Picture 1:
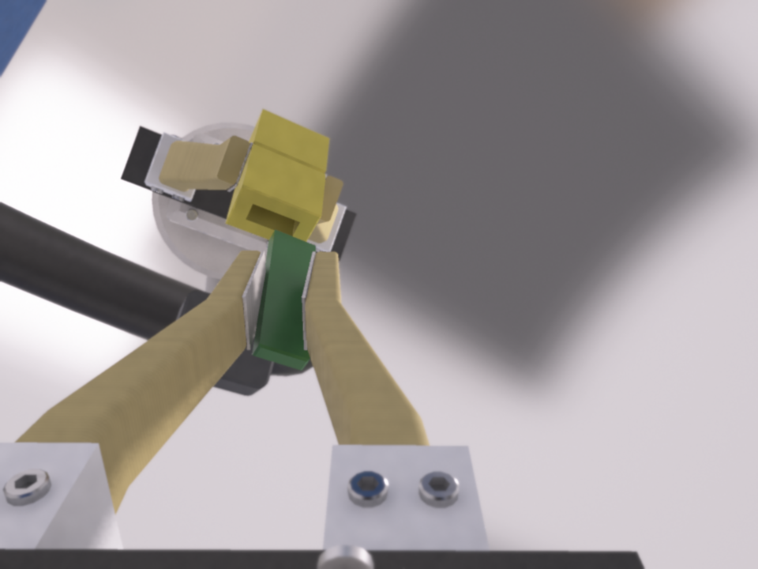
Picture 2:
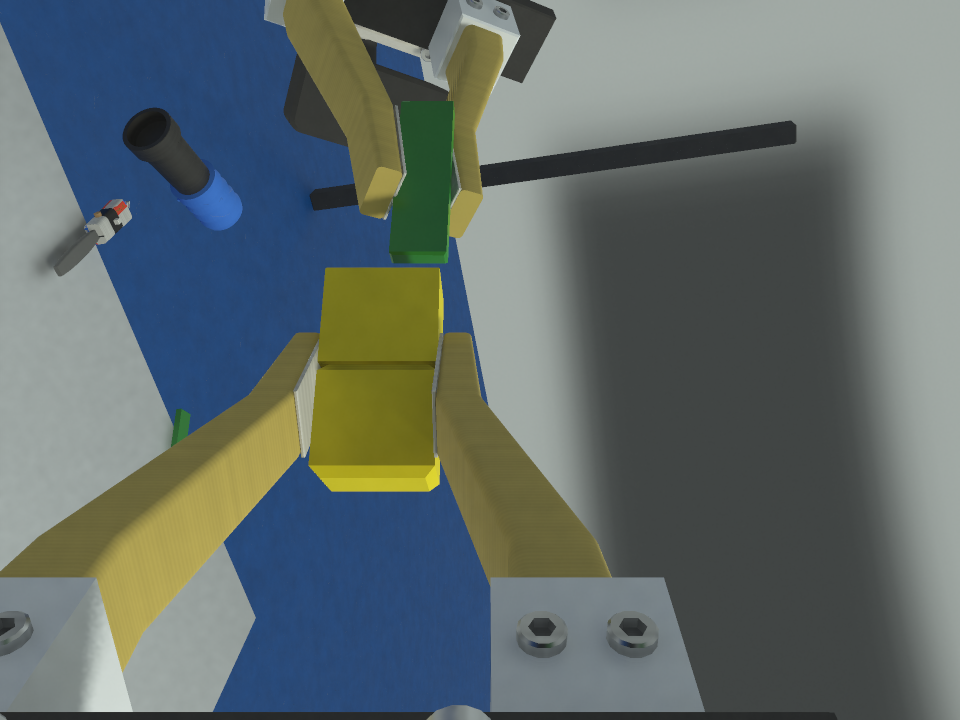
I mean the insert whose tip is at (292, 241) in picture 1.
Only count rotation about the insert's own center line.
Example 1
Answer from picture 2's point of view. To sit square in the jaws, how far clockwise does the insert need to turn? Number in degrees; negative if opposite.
+28.0
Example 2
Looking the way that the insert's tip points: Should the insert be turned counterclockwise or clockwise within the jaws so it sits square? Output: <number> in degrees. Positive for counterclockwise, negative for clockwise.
+28.0
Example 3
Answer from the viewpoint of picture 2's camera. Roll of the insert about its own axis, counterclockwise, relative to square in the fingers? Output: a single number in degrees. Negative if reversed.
+28.0
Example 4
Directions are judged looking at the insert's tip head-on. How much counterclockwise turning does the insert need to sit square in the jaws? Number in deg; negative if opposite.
-28.0
